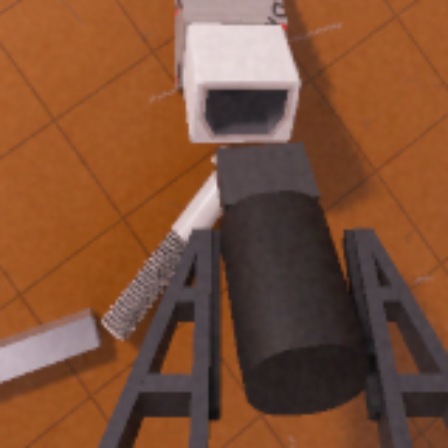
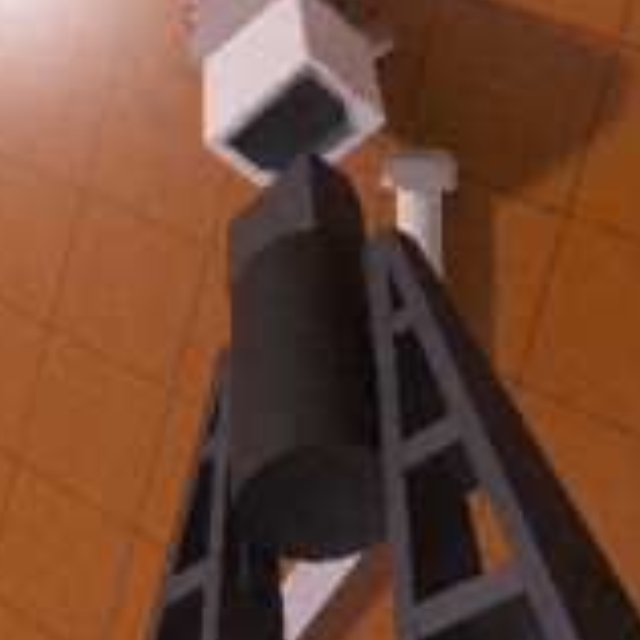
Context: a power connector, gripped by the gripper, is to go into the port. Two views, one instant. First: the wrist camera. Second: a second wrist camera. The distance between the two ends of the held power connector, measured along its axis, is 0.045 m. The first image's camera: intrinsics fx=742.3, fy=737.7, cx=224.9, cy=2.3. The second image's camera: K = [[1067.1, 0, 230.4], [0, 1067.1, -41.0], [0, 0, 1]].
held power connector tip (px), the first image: (258, 168)
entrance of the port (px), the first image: (245, 112)
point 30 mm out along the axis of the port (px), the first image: (268, 220)
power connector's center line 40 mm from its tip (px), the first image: (301, 352)
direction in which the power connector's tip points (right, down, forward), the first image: [-0.12, -0.50, 0.85]
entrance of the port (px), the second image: (294, 131)
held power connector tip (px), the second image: (299, 207)
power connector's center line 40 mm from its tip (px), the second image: (319, 463)
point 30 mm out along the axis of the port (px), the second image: (313, 277)
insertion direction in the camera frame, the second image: [-0.03, -0.48, 0.88]
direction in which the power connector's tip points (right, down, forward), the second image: [0.01, -0.46, 0.89]
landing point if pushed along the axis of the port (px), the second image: (290, 128)
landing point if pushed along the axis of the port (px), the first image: (245, 109)
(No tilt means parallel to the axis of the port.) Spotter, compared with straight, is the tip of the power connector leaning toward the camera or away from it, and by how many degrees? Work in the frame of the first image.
Away from the camera, 2°
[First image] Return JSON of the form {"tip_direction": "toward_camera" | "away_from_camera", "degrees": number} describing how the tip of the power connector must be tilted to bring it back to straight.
{"tip_direction": "toward_camera", "degrees": 2}
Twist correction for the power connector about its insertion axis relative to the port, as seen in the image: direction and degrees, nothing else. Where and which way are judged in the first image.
clockwise 5°
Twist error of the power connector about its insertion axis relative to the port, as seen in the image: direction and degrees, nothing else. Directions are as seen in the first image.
counterclockwise 5°
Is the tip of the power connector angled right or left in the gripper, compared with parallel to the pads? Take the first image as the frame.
left
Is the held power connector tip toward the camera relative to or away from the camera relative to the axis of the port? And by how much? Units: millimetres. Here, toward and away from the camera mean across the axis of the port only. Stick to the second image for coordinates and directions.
toward, 0.8 mm
